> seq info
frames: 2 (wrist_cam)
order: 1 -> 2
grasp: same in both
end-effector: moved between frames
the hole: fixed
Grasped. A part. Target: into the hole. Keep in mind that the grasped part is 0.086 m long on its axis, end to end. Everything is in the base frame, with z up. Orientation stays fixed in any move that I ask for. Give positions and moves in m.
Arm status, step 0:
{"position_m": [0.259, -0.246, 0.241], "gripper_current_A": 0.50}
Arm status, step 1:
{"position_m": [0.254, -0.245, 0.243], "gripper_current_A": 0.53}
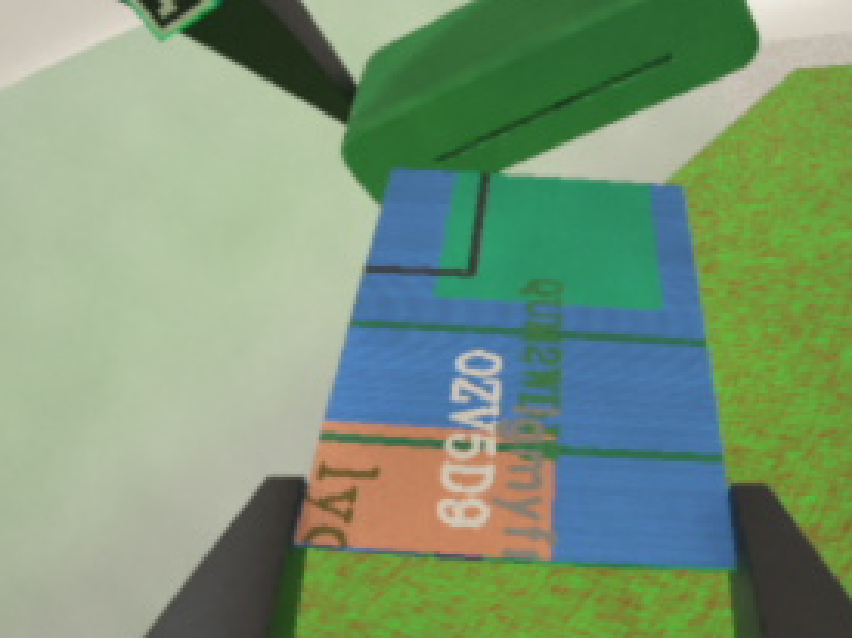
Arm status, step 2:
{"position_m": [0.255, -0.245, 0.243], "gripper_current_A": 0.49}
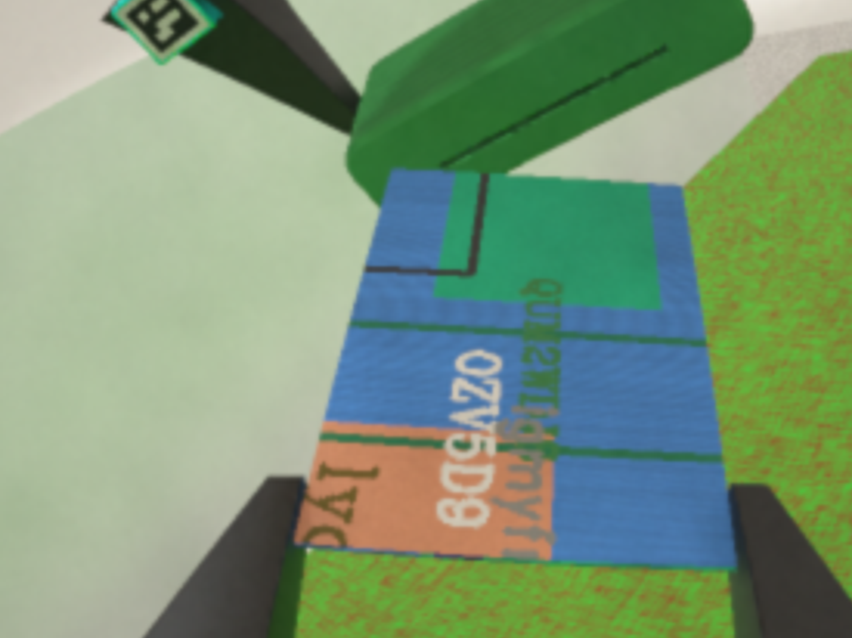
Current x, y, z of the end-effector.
[0.255, -0.245, 0.243]
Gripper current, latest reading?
0.49 A
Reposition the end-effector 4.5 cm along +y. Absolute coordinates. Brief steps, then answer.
Now at [0.255, -0.245, 0.243]
Move by [0.000, 0.045, 0.000]
x: 0.255 + 0.000 = 0.255
y: -0.245 + 0.045 = -0.200
z: 0.243 + 0.000 = 0.243
Answer: [0.255, -0.200, 0.243]
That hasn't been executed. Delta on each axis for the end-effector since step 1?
[0.001, 0.000, 0.000]
